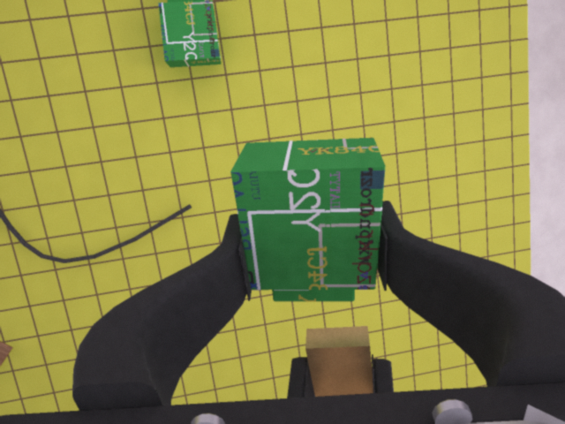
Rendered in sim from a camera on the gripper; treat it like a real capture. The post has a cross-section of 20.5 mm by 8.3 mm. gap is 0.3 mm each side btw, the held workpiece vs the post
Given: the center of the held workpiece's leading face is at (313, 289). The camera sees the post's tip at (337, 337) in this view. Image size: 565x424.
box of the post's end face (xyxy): [305, 325, 370, 348]
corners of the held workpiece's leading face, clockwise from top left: (276, 277), (351, 276), (354, 302), (272, 302)
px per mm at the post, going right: 3.1
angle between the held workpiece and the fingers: 90 degrees
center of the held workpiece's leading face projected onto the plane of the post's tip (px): (320, 327)
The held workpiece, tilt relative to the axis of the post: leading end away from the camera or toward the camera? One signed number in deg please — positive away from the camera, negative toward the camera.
-2
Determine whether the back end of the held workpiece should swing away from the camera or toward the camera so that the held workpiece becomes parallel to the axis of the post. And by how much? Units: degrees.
toward, 2 degrees
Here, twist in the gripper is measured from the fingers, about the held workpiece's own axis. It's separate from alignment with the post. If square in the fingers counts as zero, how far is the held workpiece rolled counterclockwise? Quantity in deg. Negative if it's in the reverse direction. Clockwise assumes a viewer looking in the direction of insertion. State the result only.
-4
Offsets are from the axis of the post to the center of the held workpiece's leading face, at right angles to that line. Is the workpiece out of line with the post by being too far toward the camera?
No
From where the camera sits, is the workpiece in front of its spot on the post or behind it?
behind
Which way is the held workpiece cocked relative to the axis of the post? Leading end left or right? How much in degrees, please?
left, 6 degrees
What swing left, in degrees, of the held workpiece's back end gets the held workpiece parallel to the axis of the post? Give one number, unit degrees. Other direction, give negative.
6
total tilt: 6 degrees
